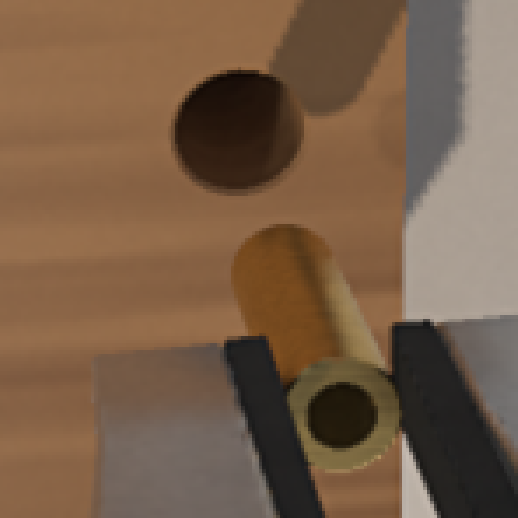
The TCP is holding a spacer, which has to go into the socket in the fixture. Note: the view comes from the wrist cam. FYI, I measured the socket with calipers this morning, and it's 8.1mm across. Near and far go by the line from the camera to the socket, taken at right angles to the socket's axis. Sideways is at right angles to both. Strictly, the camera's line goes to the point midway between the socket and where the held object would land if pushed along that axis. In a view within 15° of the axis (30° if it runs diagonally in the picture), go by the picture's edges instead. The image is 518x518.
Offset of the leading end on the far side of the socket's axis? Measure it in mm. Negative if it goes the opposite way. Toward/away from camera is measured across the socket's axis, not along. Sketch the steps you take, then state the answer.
Leading end at (283, 274), socket at (240, 131)
Gap along the axis ≈ 11.2 mm
Pushed straight in, it lands at (251, 184)
Its miss has a component of 53.1 px further from the camera
Scale that way ≈ 14.74 px/mm
Offset = 53.1 / 14.74 = 3.6 mm
So: 3.6

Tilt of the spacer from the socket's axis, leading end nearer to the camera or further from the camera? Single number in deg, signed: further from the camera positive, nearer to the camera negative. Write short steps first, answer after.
If it were straight, the spacer would be seen about 31° from end-on
It's seen about 26° from end-on
Its back end leans 31 - 26 = 5° nearer to the camera, so its leading end points further from the camera
So: 5

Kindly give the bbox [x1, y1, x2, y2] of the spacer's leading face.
[231, 224, 336, 323]

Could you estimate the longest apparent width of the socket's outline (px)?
131 px

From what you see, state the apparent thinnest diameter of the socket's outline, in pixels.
118 px

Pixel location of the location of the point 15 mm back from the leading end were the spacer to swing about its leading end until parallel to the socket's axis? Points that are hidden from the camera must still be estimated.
(338, 425)
